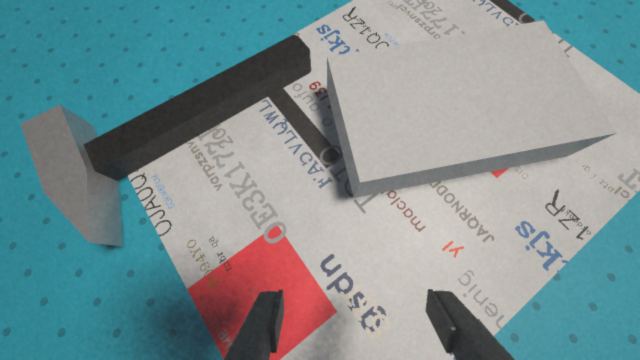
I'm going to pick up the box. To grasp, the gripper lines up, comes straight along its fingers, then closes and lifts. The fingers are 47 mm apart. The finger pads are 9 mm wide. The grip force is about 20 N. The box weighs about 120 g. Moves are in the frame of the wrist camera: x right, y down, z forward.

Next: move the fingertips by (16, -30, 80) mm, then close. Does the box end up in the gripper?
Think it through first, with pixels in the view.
Open fingertips: (325, 196) and (399, 195)
Their height above the table: 10 mm
Way in: clear.
The fingers overlap it by 3 mm from their tips.
They only catch its edge, so the first finger pushes it aside.
Answer: No
